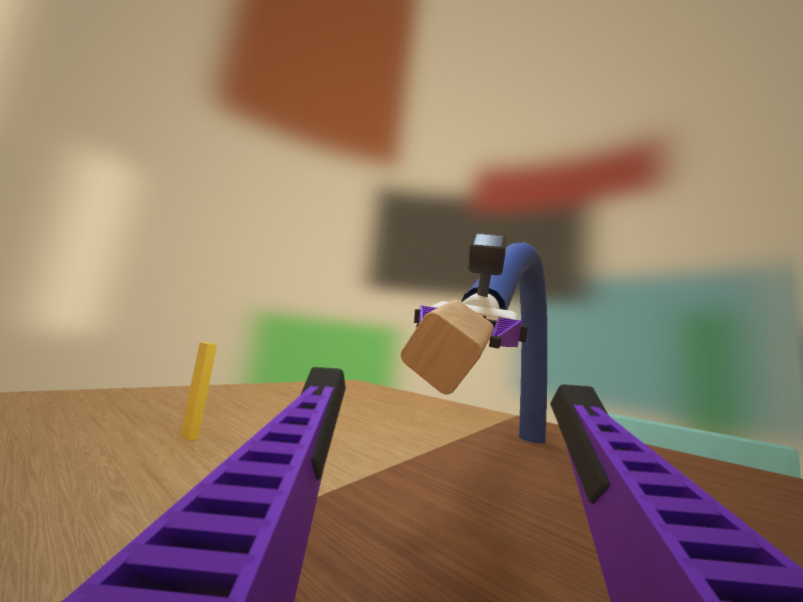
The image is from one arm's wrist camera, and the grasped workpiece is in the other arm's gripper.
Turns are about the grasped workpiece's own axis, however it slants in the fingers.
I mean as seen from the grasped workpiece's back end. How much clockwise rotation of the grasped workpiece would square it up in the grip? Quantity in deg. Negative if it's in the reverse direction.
+28
